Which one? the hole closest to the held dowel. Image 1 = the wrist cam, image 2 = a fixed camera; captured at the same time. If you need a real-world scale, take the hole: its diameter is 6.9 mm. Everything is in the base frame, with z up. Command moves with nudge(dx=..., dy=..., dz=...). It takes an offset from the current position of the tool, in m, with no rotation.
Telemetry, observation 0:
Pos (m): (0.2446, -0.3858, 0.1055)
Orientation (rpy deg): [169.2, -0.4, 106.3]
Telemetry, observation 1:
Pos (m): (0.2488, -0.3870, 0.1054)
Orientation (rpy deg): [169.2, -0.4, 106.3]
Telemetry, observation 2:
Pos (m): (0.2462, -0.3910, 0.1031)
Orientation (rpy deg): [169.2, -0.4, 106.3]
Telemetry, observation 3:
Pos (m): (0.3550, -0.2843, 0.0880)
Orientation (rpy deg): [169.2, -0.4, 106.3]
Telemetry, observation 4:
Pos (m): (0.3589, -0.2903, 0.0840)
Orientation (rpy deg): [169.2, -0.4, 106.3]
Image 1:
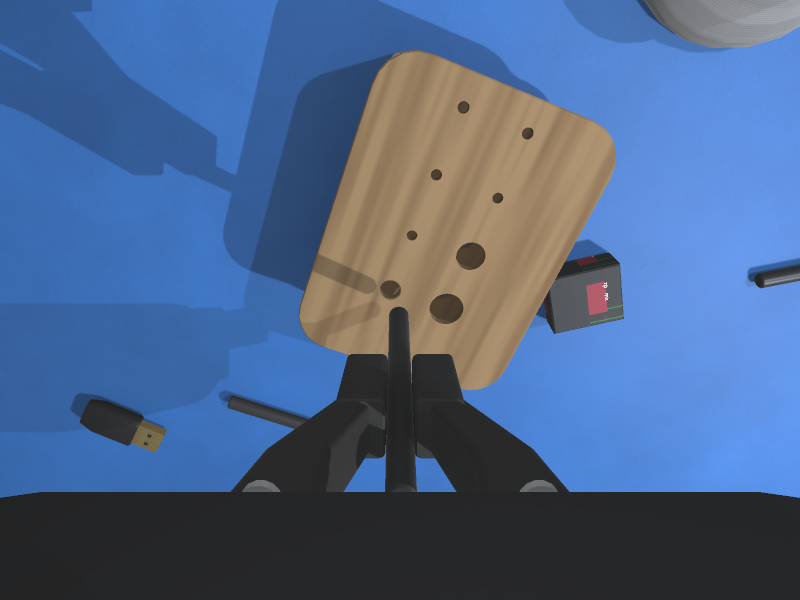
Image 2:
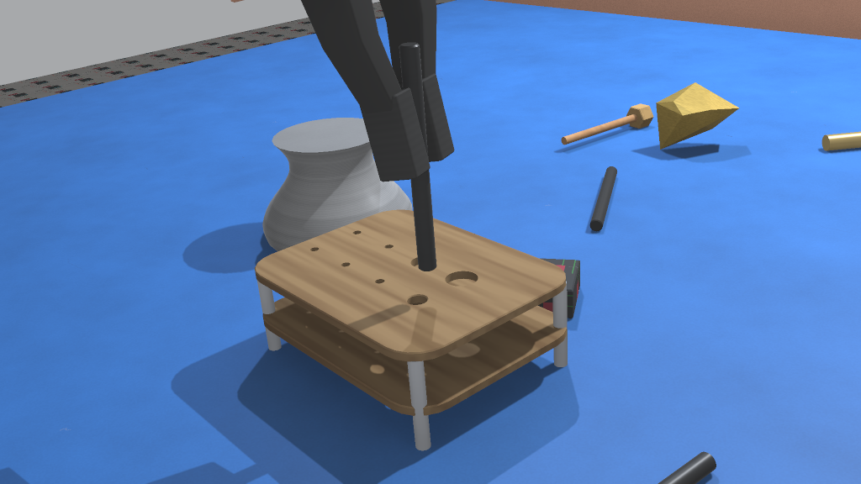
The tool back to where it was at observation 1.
nudge(dx=-0.1101, dy=-0.0967, dz=0.0214)
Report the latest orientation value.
[169.2, -0.4, 106.3]
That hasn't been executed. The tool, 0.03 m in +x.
nudge(dx=0.0300, dy=0.0000, dz=0.0000)
